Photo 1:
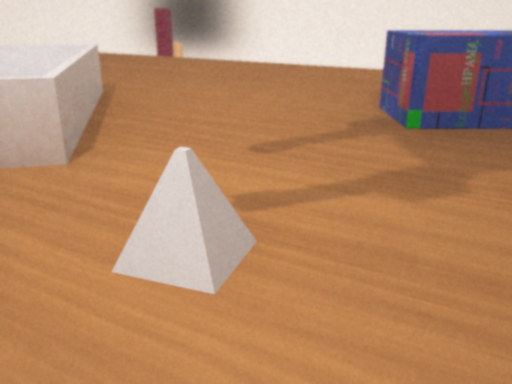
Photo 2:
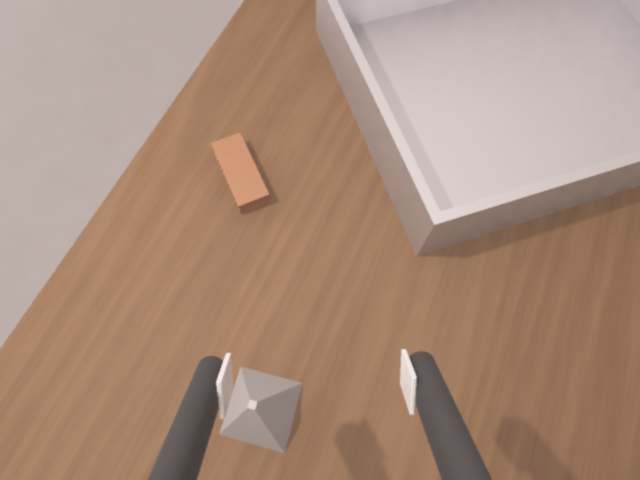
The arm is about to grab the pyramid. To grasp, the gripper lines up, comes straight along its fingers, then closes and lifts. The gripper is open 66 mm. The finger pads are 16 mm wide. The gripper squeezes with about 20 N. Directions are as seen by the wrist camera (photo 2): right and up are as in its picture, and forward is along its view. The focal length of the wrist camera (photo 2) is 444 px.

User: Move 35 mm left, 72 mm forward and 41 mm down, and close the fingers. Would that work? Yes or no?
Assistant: Yes

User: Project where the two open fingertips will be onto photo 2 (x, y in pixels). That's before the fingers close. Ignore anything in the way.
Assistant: (194, 405) and (313, 402)

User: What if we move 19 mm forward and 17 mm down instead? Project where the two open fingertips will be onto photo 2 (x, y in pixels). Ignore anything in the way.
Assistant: (240, 397) and (392, 394)

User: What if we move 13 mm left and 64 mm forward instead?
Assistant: (230, 335) and (353, 332)
